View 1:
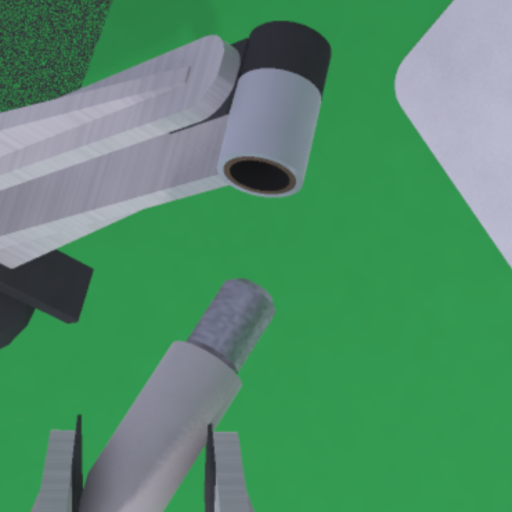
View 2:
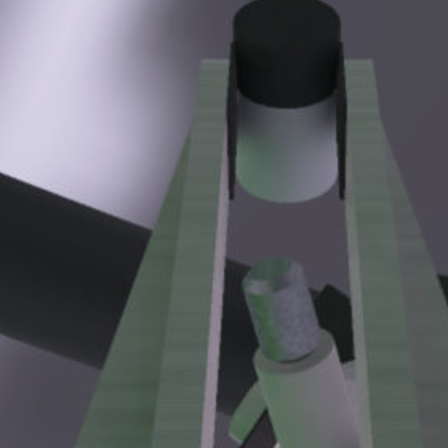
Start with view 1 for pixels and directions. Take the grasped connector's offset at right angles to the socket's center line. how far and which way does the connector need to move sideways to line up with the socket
3.2 mm left

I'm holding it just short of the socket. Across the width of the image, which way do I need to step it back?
To the left.

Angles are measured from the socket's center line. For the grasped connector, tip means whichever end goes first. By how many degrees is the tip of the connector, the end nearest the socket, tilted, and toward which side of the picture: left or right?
18° to the right

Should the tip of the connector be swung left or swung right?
It should be swung left.

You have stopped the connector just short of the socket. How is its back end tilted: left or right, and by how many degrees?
Left, 18°
